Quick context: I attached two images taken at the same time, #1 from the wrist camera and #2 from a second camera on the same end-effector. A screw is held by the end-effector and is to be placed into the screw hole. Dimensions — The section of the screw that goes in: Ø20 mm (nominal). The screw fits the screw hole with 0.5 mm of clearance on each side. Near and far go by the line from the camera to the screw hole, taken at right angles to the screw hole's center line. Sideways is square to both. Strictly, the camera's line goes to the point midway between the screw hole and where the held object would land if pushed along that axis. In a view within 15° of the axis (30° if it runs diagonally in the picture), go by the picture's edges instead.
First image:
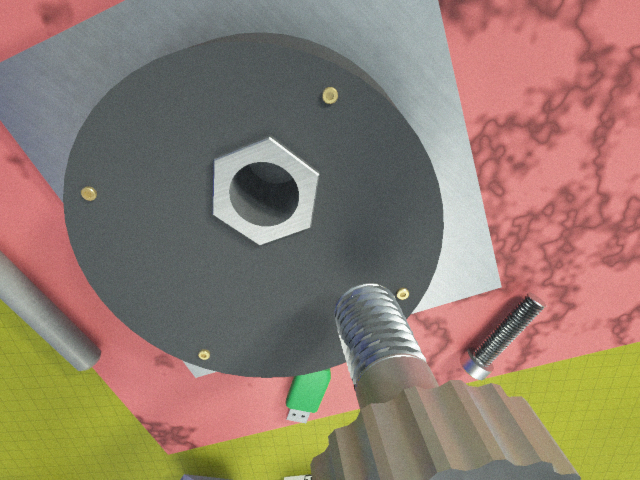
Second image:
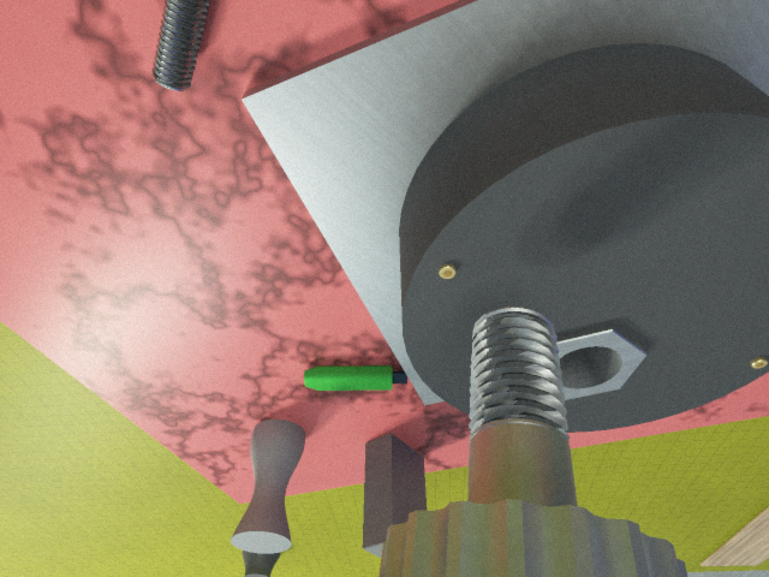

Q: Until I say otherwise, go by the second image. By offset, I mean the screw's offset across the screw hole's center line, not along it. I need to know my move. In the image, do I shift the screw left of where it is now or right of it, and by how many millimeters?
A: Right of it, 15.4 mm

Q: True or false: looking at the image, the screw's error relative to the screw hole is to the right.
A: False

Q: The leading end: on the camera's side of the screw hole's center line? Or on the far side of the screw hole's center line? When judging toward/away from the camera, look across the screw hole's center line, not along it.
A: Camera's side
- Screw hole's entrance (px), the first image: (264, 195)
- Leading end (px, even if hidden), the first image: (364, 307)
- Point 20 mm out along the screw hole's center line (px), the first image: (255, 226)
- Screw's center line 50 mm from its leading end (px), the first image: (422, 458)
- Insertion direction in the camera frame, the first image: [0.00, -0.49, 0.87]
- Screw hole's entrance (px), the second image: (586, 368)
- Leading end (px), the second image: (513, 332)
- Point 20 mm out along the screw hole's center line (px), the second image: (607, 427)
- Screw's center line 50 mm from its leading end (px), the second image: (523, 552)
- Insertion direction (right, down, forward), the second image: [0.00, -0.69, 0.72]
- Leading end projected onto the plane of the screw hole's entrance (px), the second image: (503, 293)
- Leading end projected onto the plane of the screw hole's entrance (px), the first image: (360, 282)
